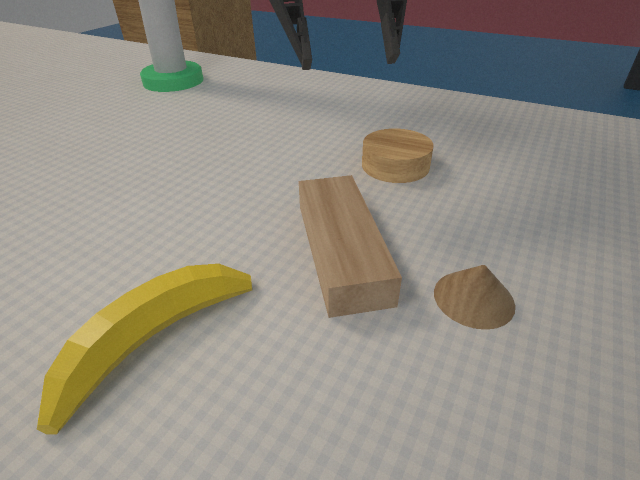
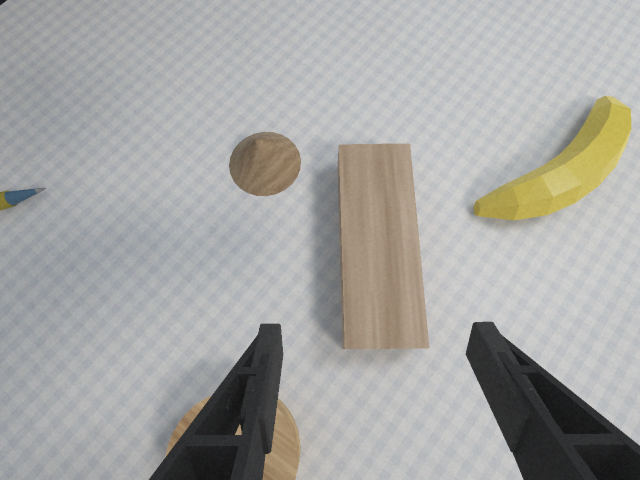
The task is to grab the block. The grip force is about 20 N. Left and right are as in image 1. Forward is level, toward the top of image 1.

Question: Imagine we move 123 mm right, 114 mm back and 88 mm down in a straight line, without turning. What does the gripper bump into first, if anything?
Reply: Nothing
